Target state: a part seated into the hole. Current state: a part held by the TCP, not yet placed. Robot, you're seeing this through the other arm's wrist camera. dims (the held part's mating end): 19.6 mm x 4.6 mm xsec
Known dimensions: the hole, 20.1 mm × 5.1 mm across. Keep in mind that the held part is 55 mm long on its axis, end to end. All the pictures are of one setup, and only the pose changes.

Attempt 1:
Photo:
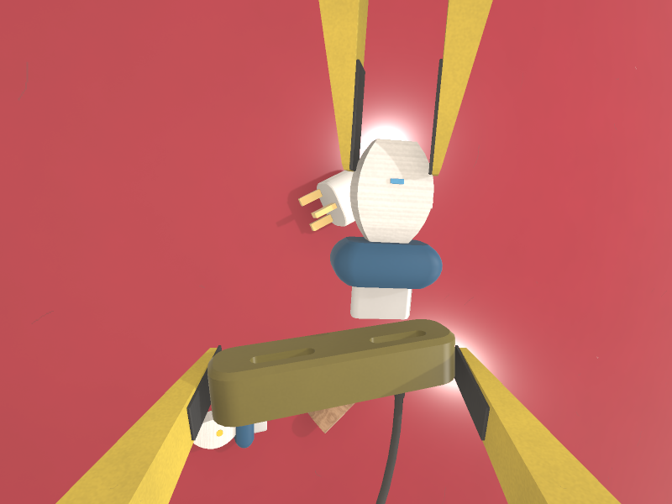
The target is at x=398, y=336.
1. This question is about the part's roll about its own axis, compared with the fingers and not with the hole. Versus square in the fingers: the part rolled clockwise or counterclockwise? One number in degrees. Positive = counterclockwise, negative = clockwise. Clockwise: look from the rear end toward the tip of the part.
19.2
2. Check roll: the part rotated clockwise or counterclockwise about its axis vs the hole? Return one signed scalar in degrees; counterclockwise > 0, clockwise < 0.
-9.2
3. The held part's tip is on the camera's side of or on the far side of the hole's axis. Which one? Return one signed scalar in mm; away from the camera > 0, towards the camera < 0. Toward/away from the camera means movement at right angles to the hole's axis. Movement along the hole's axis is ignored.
-3.0
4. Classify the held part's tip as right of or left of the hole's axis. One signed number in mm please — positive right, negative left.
-5.9
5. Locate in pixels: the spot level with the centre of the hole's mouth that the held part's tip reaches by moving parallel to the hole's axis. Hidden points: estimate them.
x=380, y=340
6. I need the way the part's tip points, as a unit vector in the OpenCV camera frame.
[-0.06, 0.98, 0.16]

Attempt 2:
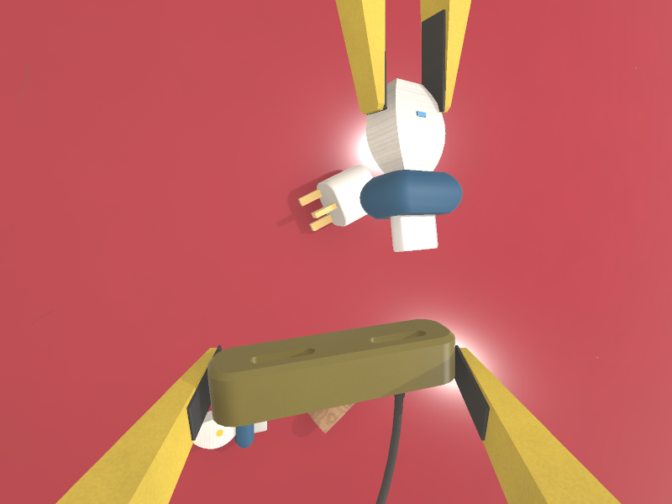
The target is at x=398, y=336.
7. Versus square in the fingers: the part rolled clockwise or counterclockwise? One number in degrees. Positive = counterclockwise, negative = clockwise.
11.2
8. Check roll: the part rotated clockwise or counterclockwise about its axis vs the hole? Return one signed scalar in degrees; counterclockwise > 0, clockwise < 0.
20.5
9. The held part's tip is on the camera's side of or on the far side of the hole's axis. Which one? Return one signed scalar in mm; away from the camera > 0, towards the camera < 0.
7.4
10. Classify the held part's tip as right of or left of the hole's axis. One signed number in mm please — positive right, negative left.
6.4
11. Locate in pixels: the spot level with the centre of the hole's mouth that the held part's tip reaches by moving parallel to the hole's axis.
x=417, y=328
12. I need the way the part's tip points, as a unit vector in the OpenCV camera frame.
[0.09, 1.00, 0.00]

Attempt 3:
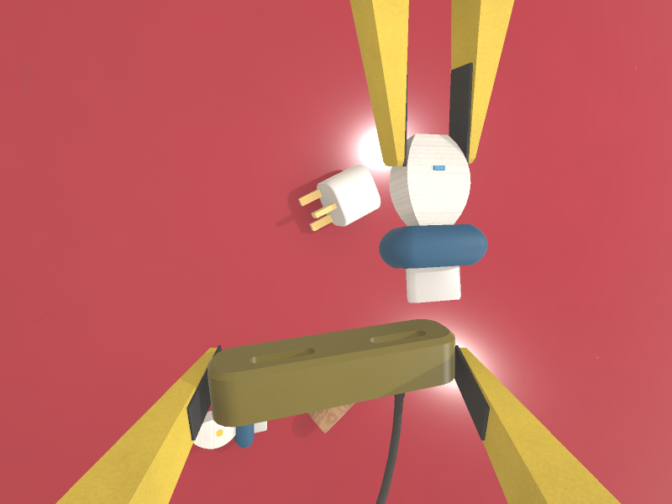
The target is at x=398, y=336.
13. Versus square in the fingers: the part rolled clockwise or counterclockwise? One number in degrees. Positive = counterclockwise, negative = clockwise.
0.3
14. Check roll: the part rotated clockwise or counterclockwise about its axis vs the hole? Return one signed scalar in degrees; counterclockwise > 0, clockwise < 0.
0.0
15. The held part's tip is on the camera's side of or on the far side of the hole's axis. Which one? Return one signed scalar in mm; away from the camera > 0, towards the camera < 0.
6.2
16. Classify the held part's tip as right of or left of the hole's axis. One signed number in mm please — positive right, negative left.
12.1
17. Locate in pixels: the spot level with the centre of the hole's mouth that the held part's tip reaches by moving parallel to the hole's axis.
x=434, y=330
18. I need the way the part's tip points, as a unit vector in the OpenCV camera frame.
[0.05, 1.00, -0.01]

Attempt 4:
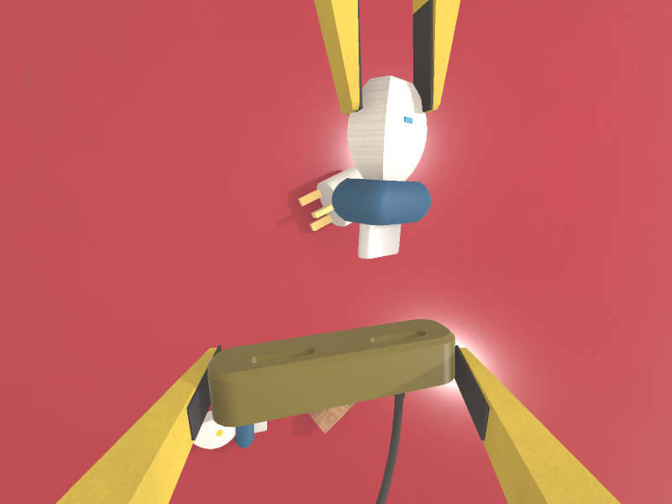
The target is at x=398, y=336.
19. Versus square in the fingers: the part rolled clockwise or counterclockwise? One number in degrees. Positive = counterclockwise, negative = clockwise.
30.5
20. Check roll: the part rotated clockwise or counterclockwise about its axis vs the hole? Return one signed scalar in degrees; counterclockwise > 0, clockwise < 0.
30.6
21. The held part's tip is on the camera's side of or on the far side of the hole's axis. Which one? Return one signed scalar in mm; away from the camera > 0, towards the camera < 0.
6.2
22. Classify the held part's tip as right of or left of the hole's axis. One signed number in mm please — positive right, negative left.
-5.8
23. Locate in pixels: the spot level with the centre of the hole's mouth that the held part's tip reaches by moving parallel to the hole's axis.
x=381, y=329
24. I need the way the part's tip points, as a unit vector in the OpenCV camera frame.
[-0.05, 0.98, 0.20]
